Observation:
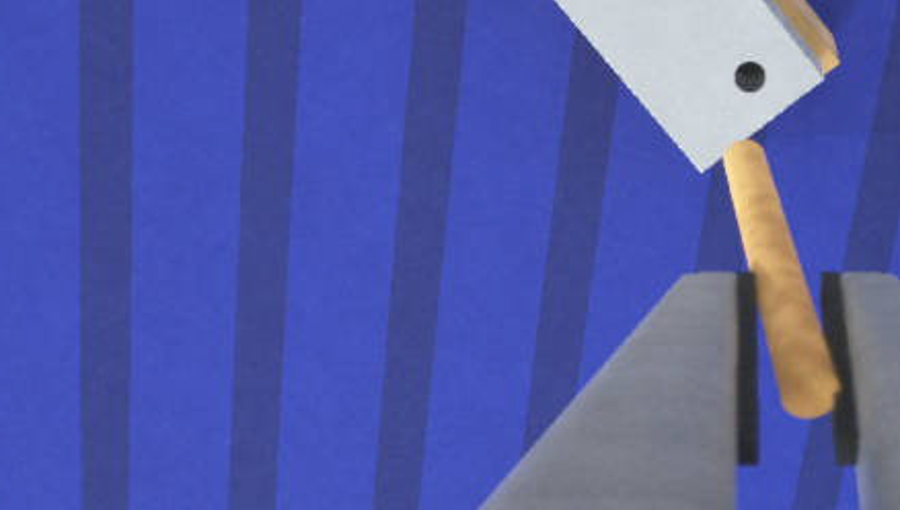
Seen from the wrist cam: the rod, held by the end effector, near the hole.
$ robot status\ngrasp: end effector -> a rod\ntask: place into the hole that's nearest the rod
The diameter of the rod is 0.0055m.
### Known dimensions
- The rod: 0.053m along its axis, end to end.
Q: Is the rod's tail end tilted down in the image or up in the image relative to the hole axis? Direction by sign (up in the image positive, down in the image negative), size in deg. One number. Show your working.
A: Leading end at (744, 158)
50 mm back along its center line: (805, 377)
If it were straight, that would be at (745, 320)
The difference has a component of 60.6 px down in the image
At about 9.72 px/mm, that's 60.6 / 9.72 = 6.2 mm
Its tail end leans asin(6.2 / 50) = 7° that way, so its leading end points up in the image
=> -7
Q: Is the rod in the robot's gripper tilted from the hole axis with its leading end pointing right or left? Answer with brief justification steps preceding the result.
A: Leading end at (744, 158)
50 mm back along its center line: (805, 377)
If it were straight, that would be at (745, 320)
The difference has a component of 61.0 px right
At about 10.81 px/mm, that's 61.0 / 10.81 = 5.6 mm
Its tail end leans asin(5.6 / 50) = 6° that way, so its leading end points left
=> Left
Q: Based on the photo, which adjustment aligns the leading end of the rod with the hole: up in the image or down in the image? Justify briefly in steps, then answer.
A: Leading end at (744, 158), hole at (750, 77)
Gap along the axis ≈ 60.2 mm
Pushed straight in, it lands at (743, 61)
Its miss has a component of 15.5 px up in the image
Scale that way ≈ 5.38 px/mm
Offset = 15.5 / 5.38 = 2.9 mm
=> Down
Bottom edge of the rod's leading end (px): (744, 177)
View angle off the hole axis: 13°
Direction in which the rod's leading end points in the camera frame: [-0.11, -0.46, 0.88]
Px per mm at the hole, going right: 5.4
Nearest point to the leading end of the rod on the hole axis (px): (753, 179)
